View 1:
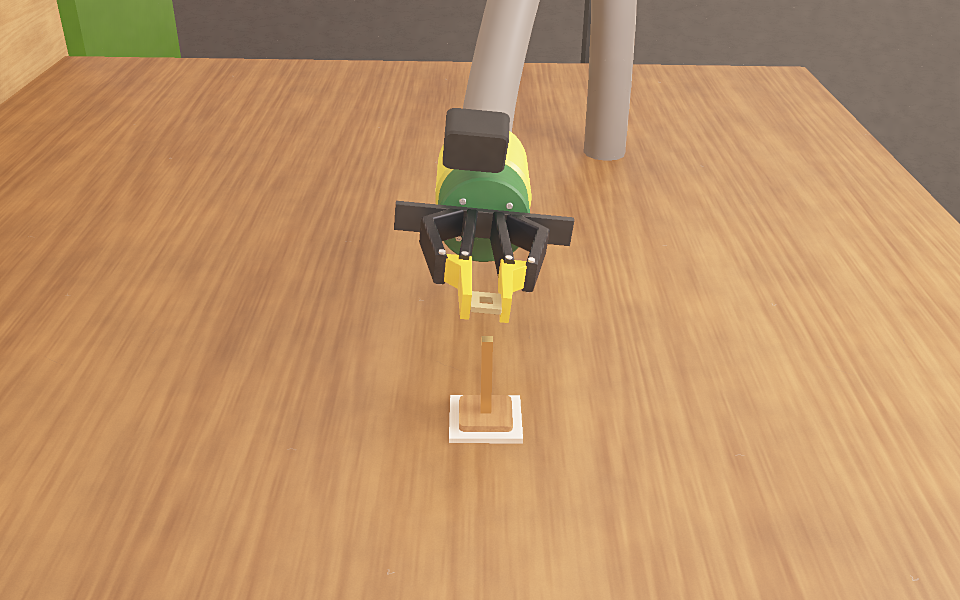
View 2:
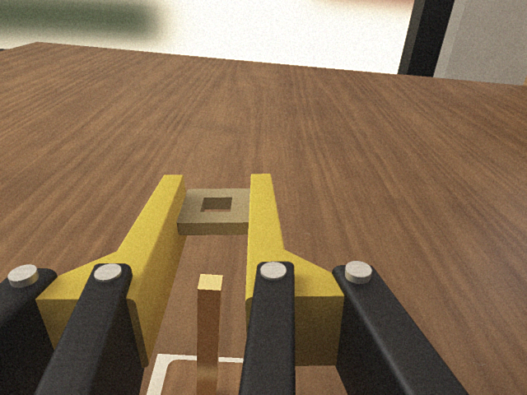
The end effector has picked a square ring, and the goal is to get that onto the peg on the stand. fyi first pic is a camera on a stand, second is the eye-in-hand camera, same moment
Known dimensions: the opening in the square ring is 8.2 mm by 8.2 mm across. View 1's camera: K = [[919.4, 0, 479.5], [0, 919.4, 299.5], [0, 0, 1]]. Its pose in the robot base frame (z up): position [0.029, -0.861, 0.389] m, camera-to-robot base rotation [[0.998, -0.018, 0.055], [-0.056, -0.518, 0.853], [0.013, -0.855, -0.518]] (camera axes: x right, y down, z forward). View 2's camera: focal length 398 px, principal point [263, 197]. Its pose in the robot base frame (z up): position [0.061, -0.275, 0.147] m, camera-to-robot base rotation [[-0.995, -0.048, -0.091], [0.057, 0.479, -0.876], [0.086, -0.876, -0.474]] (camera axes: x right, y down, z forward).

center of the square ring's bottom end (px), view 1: [485, 305]
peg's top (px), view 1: [487, 338]
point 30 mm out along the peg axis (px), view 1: [488, 298]
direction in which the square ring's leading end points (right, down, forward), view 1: [-0.11, 0.85, 0.51]
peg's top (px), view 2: [210, 281]
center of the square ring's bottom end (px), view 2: [217, 216]
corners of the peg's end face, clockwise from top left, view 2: [200, 273], [222, 275], [220, 290], [197, 288]
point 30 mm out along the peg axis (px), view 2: [212, 198]
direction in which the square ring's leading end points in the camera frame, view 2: [0.01, 0.88, 0.48]
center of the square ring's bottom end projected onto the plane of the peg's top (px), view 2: [215, 283]
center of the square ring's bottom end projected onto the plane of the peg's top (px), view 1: [484, 338]
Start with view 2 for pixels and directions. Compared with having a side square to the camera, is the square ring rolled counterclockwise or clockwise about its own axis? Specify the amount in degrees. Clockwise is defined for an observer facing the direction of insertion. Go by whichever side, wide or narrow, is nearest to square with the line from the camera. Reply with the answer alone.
clockwise, 7.6 degrees
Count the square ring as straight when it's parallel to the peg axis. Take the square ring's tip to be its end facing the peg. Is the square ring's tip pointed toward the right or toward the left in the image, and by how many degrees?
Toward the right, 5.4°
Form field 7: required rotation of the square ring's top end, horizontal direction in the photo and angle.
Right, 5.4°
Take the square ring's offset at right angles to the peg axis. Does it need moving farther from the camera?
Yes.
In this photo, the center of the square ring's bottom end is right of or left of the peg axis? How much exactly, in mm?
right, 1.5 mm
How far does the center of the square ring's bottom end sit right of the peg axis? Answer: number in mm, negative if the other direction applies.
1.5
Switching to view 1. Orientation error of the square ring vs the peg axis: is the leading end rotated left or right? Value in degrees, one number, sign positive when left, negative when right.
5.4
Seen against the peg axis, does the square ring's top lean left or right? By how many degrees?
right, 5.4 degrees
